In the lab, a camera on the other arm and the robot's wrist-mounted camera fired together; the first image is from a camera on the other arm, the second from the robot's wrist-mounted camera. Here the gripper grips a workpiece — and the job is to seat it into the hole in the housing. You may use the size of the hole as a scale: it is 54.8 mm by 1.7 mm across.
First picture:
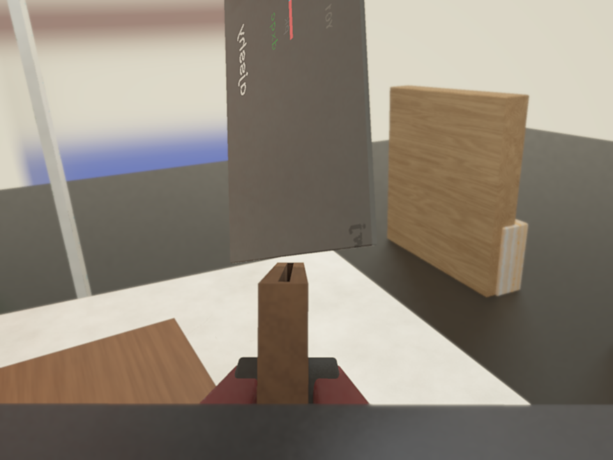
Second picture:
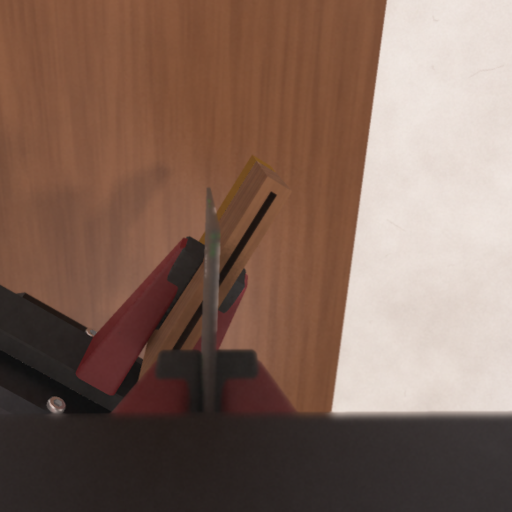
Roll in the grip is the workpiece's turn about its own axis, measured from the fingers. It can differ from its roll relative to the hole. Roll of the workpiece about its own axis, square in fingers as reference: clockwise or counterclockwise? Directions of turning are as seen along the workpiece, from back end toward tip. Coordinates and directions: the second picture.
Clockwise
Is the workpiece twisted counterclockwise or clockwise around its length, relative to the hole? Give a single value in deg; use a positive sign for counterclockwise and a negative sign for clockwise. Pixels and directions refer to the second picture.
29
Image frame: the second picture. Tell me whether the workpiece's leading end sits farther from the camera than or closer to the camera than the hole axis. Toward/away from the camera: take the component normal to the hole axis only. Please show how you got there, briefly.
The second picture: tip at (204, 303), hole at (212, 291)
The first picture: tip at (285, 256), hole at (288, 269)
Let g be the gap along the axis, d the offset away from the second picture's camera, and s the offset to the right in the second picture
s ≈ -1.9 mm
In the second picture it looks 2.7 mm out along the axis: 0.29 g + 0.96 d + 0.02 s = 2.7
In the first picture it looks 2.4 mm out along the axis: 1.0 g - 0.05 d + 0.03 s = 2.4
Solving: g = 2.6 mm, d = 2.1 mm
So: Farther
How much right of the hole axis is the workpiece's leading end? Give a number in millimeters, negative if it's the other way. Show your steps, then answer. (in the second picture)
Tip at (204, 303), hole at (212, 291)
Gap along the axis ≈ 2.6 mm
Pushed straight in, it lands at (204, 299)
Its miss has a component of 8.0 px left
Scale that way ≈ 4.23 px/mm
Offset = 8.0 / 4.23 = 1.9 mm
So: -1.9
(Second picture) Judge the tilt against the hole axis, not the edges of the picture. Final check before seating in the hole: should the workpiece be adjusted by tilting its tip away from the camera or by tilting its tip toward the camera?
It should be adjusted by tilting its tip 5° toward the camera.
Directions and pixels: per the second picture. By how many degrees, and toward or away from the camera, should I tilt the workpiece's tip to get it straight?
5 degrees, toward the camera.
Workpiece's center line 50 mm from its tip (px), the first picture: (276, 2)
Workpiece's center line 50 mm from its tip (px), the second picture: (205, 372)
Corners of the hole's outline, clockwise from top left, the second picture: (269, 193), (275, 197), (158, 384), (152, 380)
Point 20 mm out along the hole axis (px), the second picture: (213, 319)
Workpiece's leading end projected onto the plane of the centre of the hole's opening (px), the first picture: (285, 270)
